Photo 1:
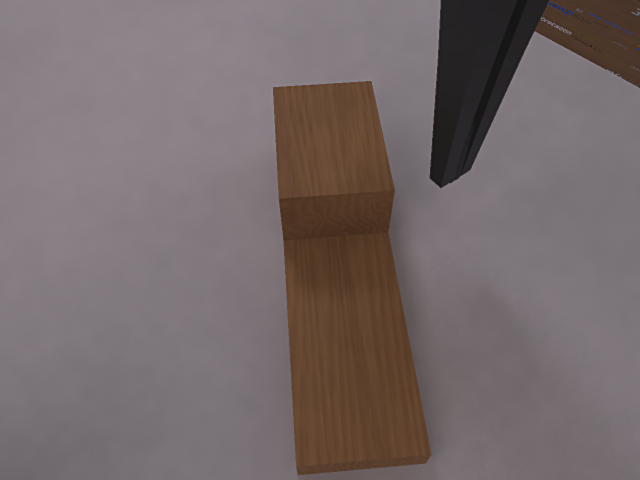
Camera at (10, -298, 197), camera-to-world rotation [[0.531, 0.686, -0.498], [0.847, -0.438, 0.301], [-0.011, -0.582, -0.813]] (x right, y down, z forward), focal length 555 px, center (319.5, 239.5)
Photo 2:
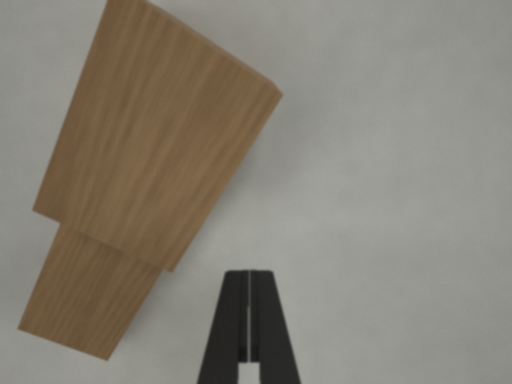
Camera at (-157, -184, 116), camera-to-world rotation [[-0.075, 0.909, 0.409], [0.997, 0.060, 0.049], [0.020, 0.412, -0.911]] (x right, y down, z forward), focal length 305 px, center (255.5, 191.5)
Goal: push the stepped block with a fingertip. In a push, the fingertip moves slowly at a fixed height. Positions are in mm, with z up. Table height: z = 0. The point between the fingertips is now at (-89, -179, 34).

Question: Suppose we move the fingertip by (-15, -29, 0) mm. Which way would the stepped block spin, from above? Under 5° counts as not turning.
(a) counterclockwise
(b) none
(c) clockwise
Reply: b

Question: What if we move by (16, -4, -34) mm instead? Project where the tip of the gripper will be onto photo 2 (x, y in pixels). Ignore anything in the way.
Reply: (237, 254)

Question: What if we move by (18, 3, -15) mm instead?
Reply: (254, 288)

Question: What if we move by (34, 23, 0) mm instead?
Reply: (303, 348)

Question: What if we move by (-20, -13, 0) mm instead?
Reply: (211, 221)
